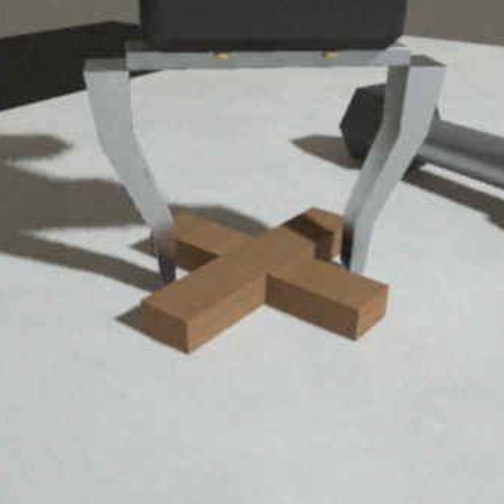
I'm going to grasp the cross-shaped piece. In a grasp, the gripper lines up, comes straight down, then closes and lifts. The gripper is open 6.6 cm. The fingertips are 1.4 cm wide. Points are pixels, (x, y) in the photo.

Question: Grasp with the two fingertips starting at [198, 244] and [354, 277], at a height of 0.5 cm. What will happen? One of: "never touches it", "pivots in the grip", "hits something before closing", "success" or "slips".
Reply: hits something before closing
